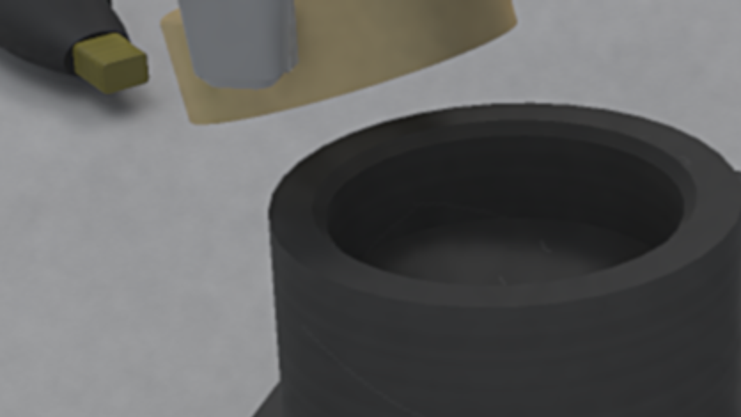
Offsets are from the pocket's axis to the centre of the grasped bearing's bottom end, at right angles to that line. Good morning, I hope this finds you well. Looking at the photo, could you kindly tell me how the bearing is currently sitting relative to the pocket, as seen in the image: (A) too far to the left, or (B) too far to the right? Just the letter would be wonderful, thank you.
A
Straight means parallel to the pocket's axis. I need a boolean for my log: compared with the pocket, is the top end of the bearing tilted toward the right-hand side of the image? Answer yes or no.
no
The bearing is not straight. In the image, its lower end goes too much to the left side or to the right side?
right
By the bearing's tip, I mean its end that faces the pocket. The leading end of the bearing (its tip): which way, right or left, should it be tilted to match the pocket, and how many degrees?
Left, 13°
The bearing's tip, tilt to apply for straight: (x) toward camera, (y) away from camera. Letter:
y
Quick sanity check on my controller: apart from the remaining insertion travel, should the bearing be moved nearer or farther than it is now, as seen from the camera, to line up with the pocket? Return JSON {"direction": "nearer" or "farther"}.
{"direction": "nearer"}
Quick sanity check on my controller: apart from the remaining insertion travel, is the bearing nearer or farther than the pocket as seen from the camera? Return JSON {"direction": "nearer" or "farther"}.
{"direction": "farther"}
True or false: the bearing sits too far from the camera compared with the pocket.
True
